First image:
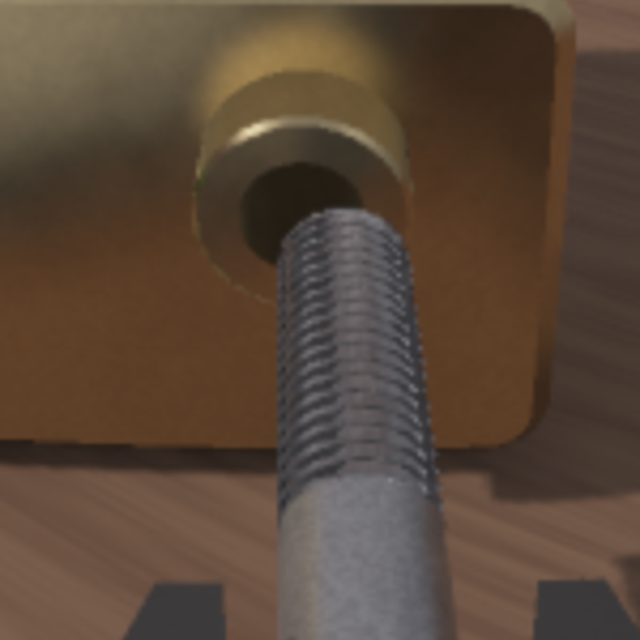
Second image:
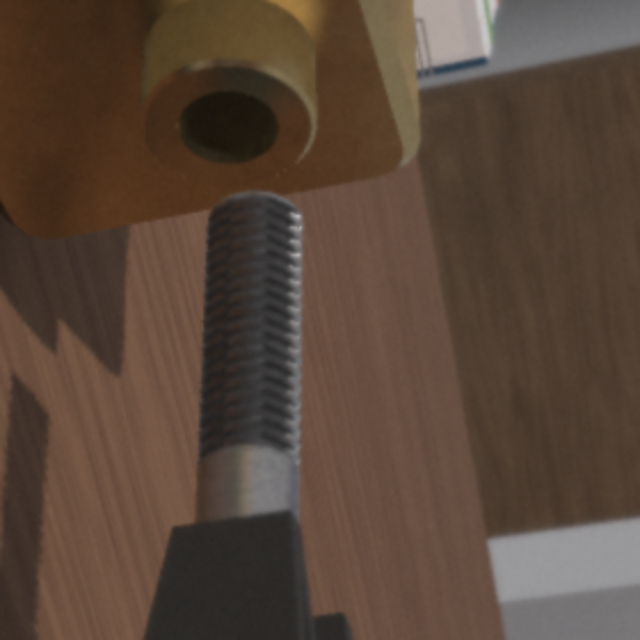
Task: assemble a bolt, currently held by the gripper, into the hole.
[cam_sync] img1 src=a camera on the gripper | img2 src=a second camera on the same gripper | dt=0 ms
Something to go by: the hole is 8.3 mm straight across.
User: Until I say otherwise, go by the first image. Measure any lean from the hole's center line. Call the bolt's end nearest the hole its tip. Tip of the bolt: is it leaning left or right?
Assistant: Left.

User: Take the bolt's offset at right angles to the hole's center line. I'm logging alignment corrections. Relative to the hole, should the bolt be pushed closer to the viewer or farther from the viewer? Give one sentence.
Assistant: It should be pushed farther from the viewer.

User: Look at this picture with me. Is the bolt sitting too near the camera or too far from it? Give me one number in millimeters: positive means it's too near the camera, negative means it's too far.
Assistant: +1.6 mm

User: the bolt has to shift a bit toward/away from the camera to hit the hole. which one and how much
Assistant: away, 1.6 mm

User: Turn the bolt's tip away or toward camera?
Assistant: away

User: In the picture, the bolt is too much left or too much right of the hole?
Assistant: Too much right
